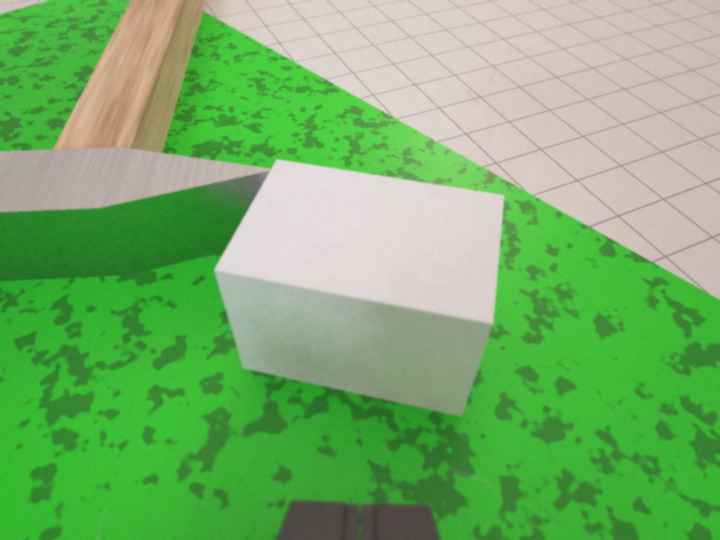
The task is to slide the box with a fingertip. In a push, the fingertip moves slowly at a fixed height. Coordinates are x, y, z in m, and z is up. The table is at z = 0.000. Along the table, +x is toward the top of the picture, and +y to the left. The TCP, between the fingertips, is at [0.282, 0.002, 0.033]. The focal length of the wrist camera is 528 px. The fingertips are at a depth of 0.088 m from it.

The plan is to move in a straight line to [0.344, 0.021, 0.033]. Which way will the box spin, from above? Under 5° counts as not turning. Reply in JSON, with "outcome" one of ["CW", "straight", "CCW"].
{"outcome": "CW"}

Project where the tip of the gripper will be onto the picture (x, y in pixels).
[284, 263]

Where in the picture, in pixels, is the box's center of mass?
[367, 285]
